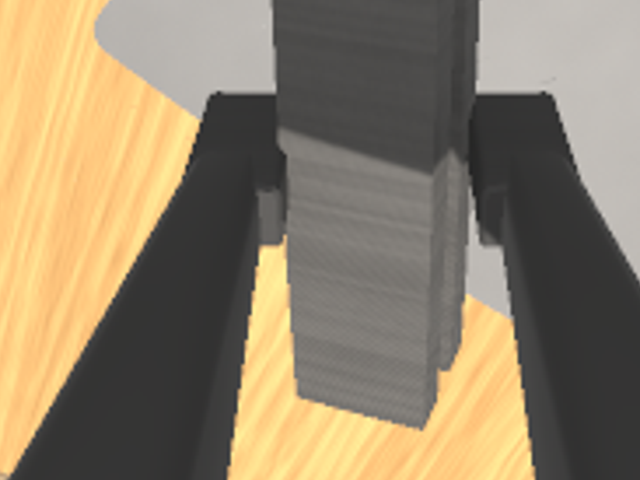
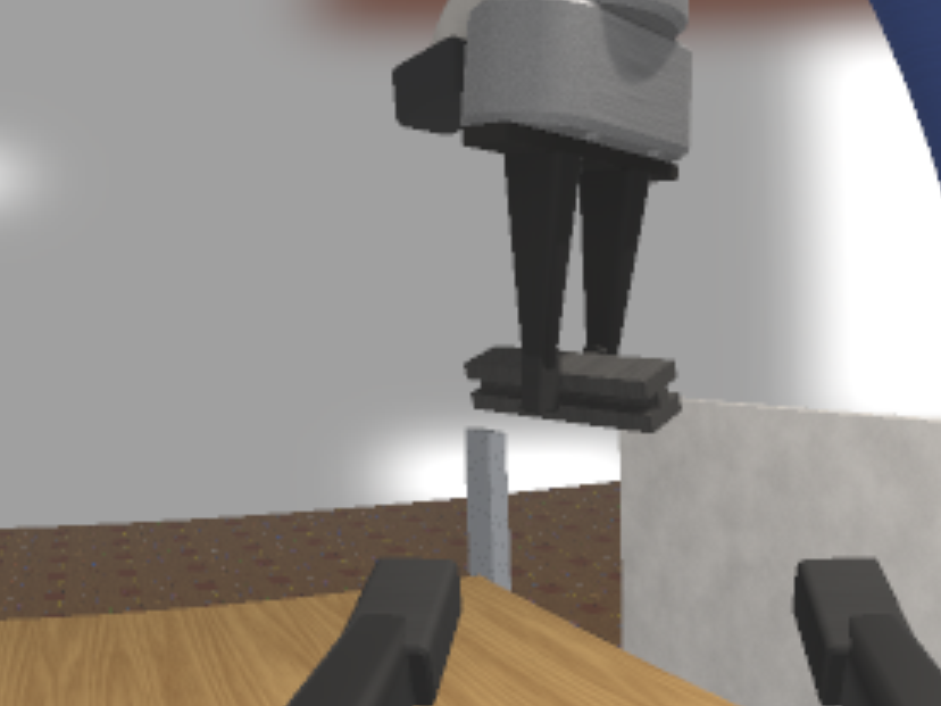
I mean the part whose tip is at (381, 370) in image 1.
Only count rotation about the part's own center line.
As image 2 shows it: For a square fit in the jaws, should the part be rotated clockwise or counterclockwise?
clockwise
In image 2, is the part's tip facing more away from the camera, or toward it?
toward
